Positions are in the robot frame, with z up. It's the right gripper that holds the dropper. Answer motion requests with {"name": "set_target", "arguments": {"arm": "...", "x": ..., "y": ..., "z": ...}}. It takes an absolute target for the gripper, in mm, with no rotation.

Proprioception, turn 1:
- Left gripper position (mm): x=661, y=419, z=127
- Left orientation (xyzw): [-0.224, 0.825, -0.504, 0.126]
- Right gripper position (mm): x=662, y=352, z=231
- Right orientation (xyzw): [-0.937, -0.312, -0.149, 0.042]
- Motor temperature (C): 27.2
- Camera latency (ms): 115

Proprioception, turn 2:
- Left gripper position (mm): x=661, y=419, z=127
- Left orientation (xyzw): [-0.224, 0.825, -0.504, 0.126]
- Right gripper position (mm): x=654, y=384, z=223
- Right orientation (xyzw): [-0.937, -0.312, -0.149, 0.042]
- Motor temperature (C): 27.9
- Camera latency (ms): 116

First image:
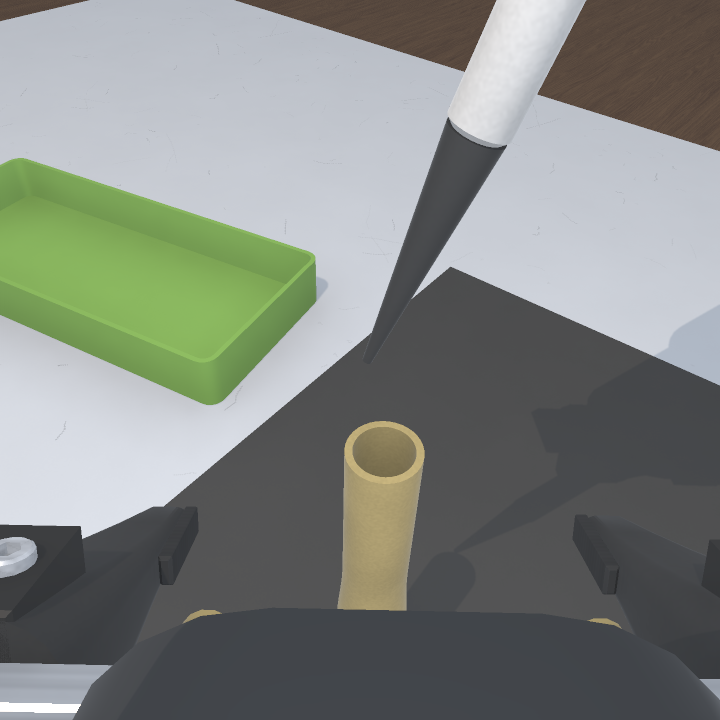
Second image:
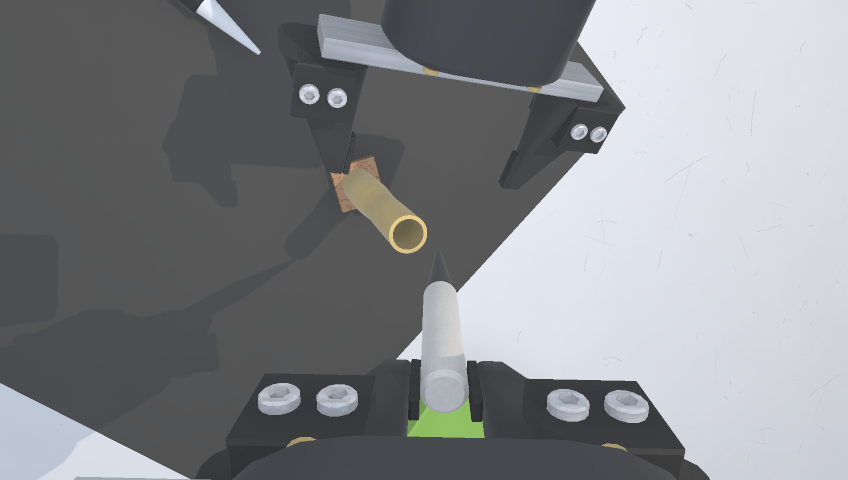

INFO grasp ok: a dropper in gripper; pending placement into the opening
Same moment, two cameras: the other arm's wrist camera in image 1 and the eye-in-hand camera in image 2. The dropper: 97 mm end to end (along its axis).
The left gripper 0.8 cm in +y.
{"name": "set_target", "arguments": {"arm": "left", "x": 661, "y": 427, "z": 127}}

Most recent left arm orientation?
[-0.224, 0.825, -0.504, 0.126]
